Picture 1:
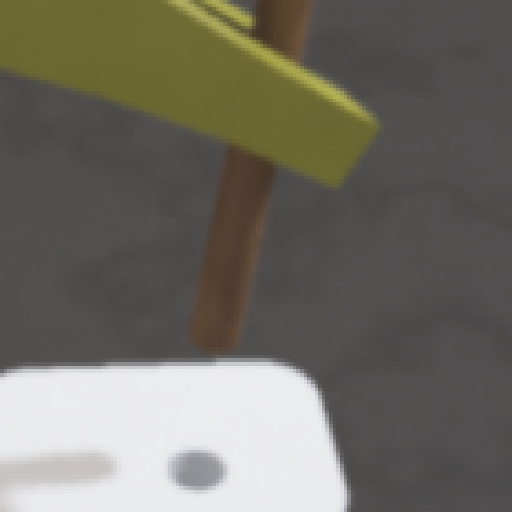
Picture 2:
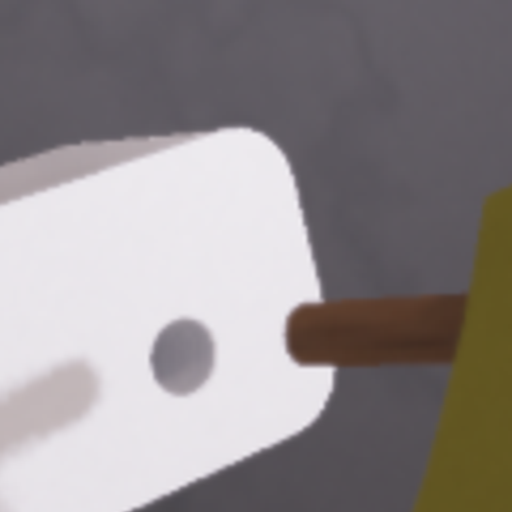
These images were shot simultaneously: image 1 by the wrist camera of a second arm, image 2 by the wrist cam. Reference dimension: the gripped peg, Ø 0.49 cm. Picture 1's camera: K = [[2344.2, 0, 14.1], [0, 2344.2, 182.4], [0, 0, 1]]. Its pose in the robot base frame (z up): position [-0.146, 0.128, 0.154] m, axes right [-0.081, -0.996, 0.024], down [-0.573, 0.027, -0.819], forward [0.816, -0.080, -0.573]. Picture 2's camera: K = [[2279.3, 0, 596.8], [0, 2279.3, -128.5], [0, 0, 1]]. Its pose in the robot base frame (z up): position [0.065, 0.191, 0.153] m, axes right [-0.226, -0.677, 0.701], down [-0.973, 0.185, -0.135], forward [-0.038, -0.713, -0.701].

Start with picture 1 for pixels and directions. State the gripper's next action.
Swing the gripped peg's rear end 5° left, pivoting on its leading end. Shift the gripped peg 1.8 mm towards the camera. Then slide it straight in.
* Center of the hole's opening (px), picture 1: (196, 469)
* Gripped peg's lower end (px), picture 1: (212, 341)
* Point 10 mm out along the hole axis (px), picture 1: (203, 392)
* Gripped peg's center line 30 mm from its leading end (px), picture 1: (267, 79)
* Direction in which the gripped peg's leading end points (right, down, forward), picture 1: [-0.12, 0.82, 0.56]
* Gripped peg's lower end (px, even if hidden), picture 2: (301, 334)
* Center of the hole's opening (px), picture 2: (184, 357)
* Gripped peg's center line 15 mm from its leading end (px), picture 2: (445, 328)
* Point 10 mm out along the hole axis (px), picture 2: (259, 359)
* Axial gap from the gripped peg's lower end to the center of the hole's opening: 14.9 mm
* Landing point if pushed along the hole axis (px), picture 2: (187, 333)
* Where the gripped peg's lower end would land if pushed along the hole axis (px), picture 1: (202, 457)
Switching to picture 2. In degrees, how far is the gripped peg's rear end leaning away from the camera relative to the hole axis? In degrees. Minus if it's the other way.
5
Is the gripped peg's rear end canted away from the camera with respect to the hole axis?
Yes
